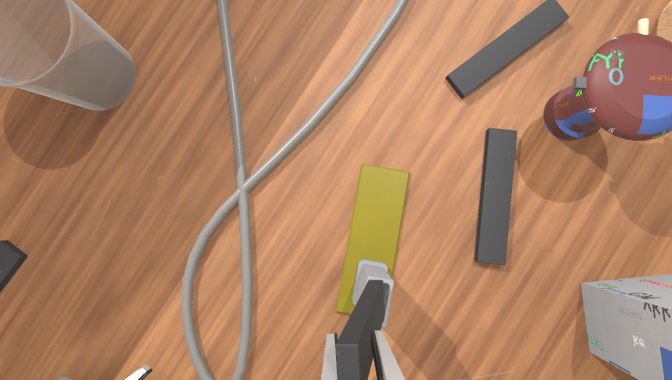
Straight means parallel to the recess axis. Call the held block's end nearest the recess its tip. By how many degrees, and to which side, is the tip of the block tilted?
11° to the right
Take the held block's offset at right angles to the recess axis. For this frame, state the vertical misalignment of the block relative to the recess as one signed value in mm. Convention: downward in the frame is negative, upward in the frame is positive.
+3 mm
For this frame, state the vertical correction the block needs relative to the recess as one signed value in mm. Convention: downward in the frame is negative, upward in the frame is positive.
-3 mm
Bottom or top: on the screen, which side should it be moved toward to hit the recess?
bottom
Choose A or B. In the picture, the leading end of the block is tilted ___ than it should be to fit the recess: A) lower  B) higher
B
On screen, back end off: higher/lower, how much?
Lower, 4°
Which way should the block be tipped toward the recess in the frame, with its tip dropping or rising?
dropping
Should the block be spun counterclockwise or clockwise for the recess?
Clockwise
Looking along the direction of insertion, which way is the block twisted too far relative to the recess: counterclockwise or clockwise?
counterclockwise
